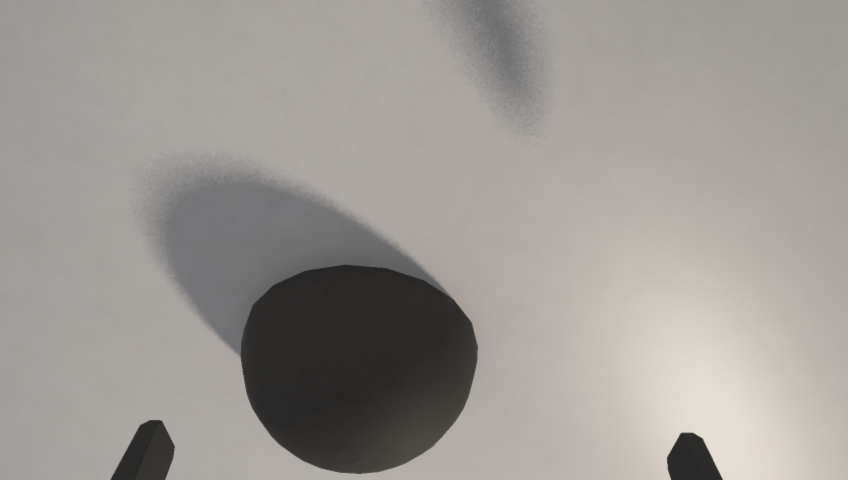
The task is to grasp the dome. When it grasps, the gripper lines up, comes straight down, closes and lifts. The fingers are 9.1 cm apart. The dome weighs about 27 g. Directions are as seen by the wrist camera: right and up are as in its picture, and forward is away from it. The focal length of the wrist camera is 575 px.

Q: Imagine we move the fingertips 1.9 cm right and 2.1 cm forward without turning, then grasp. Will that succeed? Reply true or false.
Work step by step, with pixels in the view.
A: Open fingertips: (298, 401) and (717, 411)
Their height above the table: 1.6 cm
Way in: a finger hits the dome at (291, 442).
Answer: false
